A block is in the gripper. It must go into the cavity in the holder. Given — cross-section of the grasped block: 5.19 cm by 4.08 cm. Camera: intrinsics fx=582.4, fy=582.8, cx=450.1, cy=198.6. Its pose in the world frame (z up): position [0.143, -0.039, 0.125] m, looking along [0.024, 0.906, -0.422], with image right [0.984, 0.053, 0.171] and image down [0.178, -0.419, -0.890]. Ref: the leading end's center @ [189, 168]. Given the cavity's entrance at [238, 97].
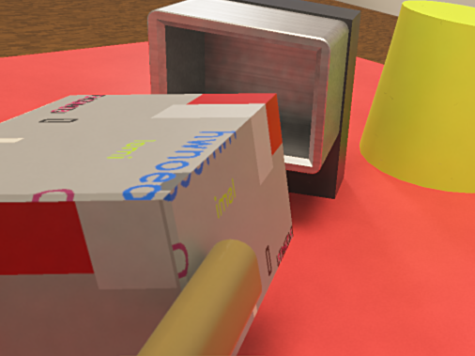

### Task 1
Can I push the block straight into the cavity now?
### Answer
No. Swing the block's back end 3 degrees down in the image, pivoting on its leading end. Twist it 10 degrees clockwise, as seen from its back end. Move the block 6.1 mm left and 2.9 mm up in the image. Then guide it straight in.
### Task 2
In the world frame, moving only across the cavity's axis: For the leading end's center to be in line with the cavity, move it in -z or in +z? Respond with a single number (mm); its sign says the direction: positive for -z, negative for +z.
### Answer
-1.8
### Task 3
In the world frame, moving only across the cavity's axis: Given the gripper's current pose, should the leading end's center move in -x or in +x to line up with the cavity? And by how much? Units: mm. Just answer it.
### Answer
-x, 6.5 mm
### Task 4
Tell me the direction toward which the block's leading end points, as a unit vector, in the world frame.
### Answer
[-0.08, 1.00, -0.05]
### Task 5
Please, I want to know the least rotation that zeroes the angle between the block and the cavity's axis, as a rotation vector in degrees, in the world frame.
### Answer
[3, 0, -1]
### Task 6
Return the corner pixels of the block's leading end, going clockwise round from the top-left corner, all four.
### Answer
[76, 97], [274, 95], [290, 231], [111, 234]
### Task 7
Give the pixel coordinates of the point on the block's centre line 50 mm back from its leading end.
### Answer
[91, 257]
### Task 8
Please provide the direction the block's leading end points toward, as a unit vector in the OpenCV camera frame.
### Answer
[-0.04, -0.39, 0.92]
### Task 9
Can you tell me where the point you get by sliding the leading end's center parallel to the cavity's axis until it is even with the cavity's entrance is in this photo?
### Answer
[256, 104]
